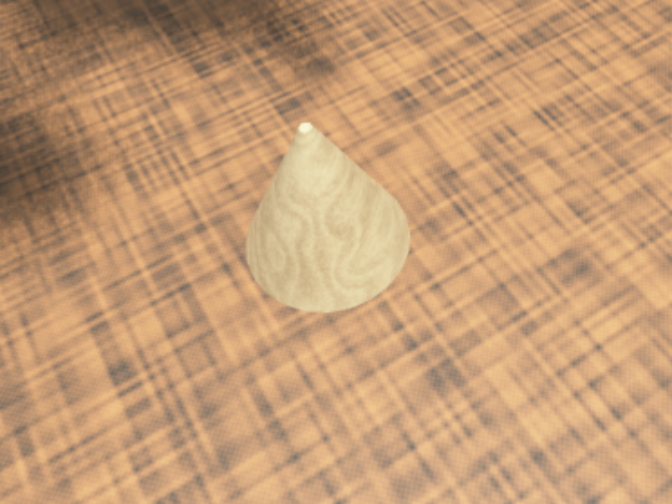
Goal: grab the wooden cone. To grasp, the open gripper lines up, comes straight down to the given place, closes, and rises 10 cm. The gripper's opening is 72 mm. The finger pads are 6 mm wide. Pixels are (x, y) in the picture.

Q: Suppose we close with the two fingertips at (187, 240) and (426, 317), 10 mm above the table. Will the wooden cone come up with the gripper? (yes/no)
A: no
